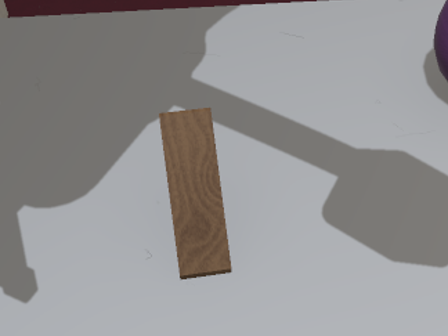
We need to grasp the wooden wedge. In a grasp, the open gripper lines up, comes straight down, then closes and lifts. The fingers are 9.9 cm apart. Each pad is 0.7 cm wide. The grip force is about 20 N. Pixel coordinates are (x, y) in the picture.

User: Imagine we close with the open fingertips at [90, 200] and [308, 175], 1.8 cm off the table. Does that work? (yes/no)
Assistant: yes
